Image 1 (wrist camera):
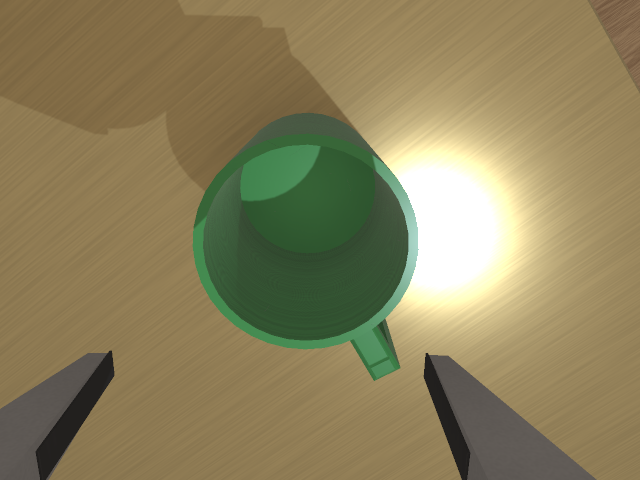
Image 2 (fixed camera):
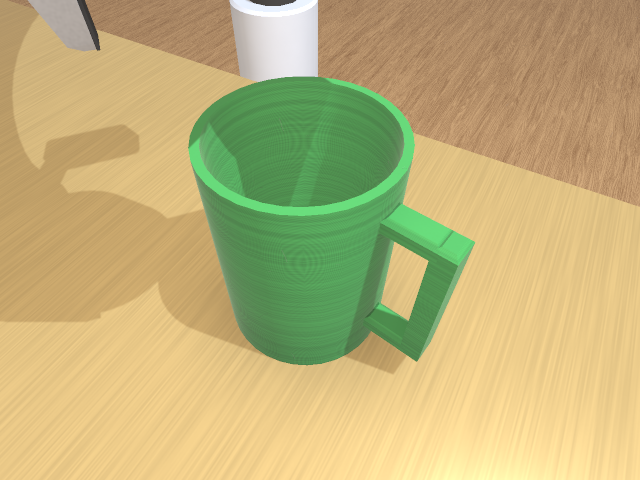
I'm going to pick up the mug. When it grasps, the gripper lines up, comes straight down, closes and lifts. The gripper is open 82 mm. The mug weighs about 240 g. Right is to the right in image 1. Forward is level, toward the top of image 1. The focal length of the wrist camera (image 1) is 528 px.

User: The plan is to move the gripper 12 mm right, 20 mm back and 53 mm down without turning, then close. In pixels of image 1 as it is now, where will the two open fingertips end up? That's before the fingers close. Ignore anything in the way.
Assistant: (203, 337) and (423, 338)

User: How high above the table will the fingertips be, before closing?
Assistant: 97 mm

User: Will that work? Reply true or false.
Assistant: false

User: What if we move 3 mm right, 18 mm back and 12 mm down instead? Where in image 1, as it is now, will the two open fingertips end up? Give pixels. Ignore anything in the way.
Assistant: (145, 397) and (423, 398)

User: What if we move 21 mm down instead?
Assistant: (138, 326) and (410, 328)
